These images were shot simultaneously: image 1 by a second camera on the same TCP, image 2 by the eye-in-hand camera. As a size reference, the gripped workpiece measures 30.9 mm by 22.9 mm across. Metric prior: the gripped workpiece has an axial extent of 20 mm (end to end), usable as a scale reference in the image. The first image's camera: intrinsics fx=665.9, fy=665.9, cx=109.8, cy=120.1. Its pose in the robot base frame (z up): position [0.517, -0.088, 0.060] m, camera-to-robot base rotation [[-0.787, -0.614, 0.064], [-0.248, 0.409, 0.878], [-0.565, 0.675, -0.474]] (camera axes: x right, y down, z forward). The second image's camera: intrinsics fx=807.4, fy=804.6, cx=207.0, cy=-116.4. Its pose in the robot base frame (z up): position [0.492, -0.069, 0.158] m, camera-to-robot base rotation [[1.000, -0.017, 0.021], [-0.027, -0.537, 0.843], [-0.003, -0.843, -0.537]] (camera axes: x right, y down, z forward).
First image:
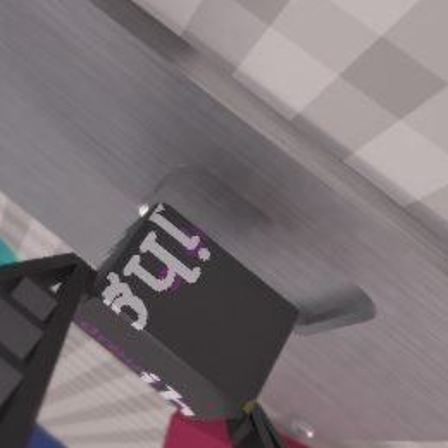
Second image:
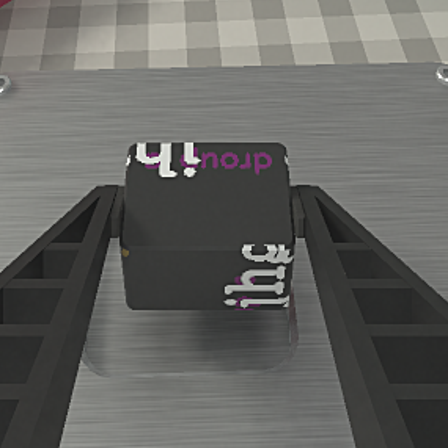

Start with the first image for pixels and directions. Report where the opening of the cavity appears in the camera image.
(245, 256)
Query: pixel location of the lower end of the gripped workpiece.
(206, 269)
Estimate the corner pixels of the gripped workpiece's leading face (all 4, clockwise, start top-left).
(125, 233), (163, 200), (301, 311), (243, 328)
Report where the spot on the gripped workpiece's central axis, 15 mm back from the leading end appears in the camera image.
(163, 336)
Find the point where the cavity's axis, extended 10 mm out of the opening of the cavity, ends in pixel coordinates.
(218, 300)
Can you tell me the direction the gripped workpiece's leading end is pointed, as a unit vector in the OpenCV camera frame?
[0.56, -0.67, 0.49]
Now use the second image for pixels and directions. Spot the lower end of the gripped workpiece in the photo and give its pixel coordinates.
(207, 254)
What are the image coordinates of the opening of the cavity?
(188, 287)
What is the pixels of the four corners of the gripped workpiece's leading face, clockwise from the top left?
(136, 206), (278, 205), (287, 308), (128, 309)
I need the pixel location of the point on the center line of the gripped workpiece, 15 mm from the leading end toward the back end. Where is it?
(207, 208)
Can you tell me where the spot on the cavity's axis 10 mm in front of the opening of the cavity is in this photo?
(187, 257)
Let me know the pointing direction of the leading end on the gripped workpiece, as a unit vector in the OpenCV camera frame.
[0.00, 0.83, 0.55]
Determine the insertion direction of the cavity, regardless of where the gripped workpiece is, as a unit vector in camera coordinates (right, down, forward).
[0.00, 0.84, 0.54]
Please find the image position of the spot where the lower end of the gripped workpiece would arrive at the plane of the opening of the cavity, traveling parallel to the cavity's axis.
(207, 269)
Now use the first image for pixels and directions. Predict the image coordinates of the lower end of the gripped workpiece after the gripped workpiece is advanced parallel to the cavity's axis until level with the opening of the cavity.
(219, 247)
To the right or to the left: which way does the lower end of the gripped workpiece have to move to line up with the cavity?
right
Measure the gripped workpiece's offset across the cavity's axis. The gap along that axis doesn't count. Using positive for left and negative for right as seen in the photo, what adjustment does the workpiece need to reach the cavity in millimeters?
-4.7 mm
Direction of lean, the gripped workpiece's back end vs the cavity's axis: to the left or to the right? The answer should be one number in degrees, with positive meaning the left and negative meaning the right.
0
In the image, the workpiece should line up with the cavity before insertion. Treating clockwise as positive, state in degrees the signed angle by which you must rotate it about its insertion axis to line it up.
-2°
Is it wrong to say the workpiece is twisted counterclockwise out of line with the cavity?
Yes
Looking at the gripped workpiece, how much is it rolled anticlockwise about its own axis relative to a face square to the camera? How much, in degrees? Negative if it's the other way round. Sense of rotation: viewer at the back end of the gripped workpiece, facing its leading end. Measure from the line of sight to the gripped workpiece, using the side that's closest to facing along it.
-13
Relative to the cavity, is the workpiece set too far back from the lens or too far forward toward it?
Too far back from the lens, 2.7 mm.
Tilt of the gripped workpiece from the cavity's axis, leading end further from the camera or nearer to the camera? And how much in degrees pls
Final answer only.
1° further
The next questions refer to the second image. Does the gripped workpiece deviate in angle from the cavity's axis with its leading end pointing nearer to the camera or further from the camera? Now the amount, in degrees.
1° further
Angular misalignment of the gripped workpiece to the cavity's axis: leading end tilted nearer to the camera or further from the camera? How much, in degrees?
1° further
